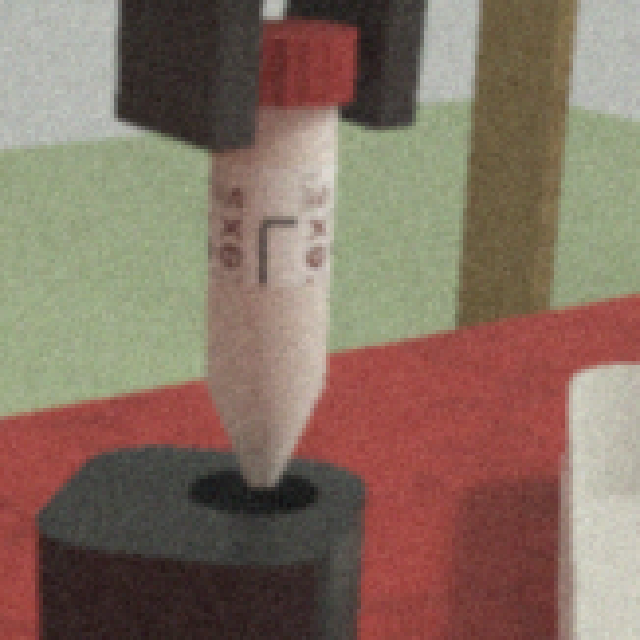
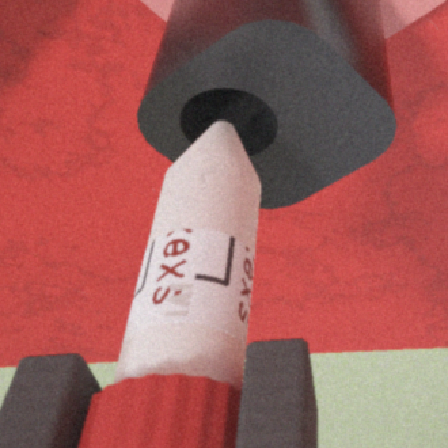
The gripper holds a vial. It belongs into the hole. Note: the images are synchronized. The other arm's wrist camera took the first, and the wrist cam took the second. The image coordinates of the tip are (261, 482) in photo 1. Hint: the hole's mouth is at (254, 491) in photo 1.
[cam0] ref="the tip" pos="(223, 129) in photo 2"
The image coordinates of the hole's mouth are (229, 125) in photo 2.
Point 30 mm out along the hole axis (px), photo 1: (260, 291)
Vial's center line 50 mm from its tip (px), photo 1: (272, 137)
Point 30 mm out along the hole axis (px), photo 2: (209, 246)
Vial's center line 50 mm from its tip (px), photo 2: (182, 369)
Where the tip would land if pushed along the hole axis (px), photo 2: (223, 124)
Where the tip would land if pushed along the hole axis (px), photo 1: (260, 490)
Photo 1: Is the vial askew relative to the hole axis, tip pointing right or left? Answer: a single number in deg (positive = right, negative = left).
0.0
